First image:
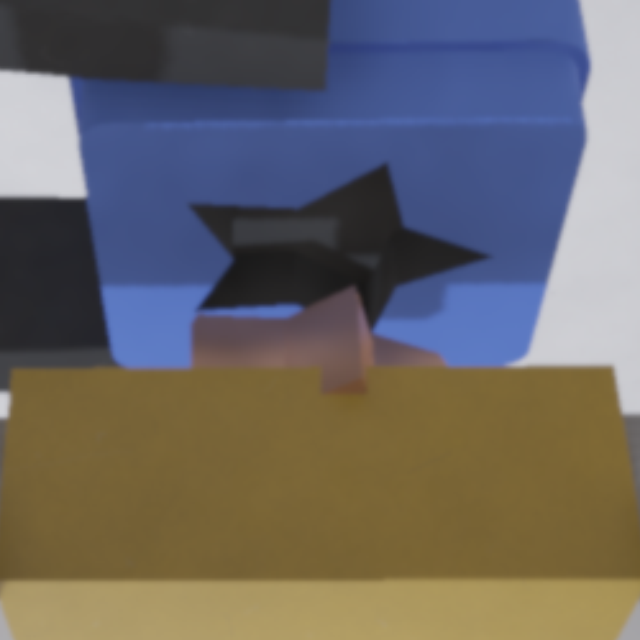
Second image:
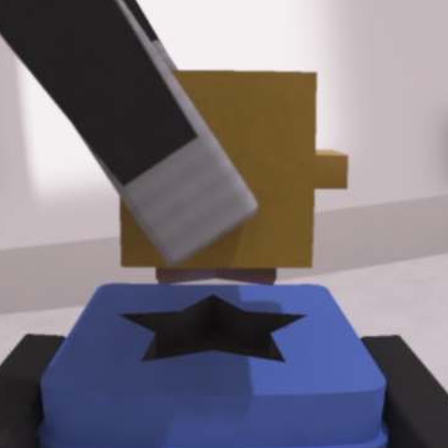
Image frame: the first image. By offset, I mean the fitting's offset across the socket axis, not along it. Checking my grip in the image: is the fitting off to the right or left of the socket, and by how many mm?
Left, 2.4 mm

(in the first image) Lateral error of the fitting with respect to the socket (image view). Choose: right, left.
Left

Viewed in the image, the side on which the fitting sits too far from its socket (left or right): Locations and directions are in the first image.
Left
